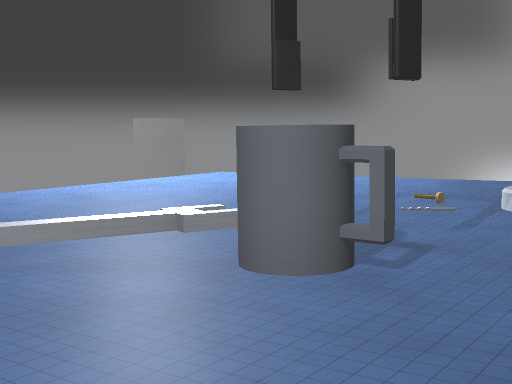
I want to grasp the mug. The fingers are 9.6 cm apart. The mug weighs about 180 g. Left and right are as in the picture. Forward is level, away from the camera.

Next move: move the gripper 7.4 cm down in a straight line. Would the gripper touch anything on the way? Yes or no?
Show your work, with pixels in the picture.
Path of the gripper's tip: (339, 85) to (340, 202)
Height above the table: 10.8 cm to 3.4 cm
Nothing is in the way.
Answer: No
